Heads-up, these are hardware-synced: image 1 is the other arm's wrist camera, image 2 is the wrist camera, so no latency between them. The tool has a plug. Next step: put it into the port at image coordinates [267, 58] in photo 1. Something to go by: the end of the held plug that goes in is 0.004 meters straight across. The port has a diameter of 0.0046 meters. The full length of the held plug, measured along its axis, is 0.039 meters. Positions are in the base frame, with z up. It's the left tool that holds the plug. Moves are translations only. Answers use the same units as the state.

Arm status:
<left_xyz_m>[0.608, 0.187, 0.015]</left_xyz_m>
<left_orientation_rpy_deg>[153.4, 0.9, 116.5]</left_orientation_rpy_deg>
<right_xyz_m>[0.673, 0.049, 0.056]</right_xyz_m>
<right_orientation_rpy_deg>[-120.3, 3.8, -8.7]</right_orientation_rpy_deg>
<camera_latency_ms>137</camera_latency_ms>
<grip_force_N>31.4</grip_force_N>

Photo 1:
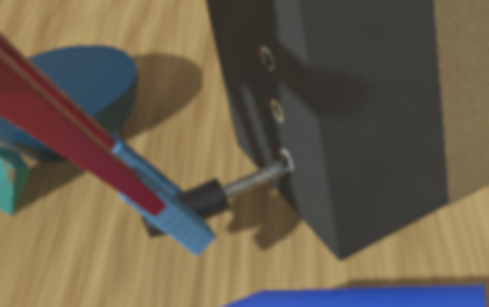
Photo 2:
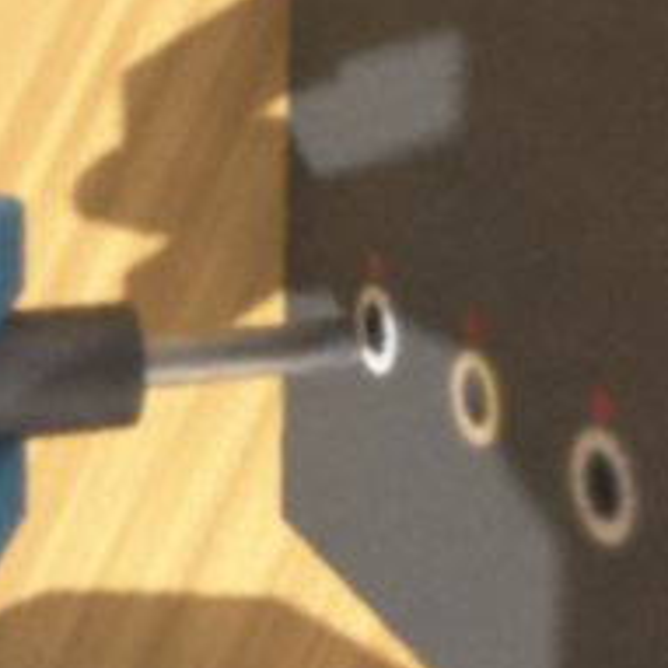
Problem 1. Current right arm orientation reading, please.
[-120.3, 3.8, -8.7]
